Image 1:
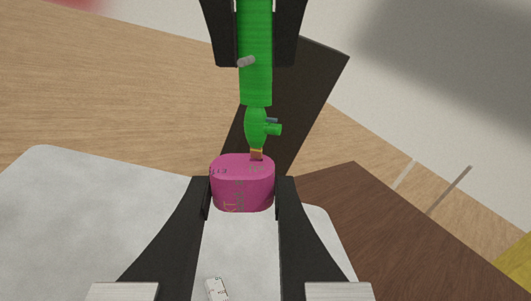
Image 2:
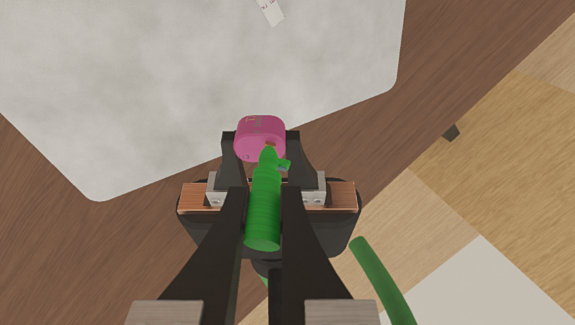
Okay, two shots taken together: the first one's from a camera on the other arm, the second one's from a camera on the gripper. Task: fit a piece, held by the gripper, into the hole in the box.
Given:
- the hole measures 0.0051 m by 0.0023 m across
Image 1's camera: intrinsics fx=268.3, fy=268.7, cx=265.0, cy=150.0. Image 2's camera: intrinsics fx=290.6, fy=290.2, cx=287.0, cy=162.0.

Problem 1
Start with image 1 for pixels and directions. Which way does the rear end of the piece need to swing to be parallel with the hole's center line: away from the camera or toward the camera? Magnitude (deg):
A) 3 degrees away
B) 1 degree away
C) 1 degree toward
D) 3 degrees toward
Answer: D

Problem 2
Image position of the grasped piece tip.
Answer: [256, 157]

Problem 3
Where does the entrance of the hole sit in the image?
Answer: [256, 159]

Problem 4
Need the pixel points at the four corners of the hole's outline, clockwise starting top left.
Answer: [249, 158], [262, 158], [262, 161], [249, 161]

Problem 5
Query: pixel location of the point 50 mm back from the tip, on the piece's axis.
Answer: [254, 12]

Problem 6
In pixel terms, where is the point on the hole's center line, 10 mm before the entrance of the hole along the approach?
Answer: [255, 136]

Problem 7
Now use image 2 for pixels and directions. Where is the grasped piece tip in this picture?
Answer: [269, 143]

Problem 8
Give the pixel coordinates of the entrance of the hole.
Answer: [270, 144]

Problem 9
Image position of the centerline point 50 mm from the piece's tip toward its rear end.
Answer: [263, 230]

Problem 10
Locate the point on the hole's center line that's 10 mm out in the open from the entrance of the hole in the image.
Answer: [269, 158]

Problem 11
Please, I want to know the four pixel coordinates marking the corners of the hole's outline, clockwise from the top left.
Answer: [264, 142], [275, 142], [275, 146], [264, 146]

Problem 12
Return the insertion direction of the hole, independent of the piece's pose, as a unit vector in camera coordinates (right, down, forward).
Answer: [0.00, -0.67, 0.74]

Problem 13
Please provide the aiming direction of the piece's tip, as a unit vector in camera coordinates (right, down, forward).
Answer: [0.00, -0.62, 0.78]

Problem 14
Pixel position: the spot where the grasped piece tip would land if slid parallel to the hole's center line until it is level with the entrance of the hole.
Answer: [269, 142]

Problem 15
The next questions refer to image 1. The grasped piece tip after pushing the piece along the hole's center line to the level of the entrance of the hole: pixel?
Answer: [256, 158]
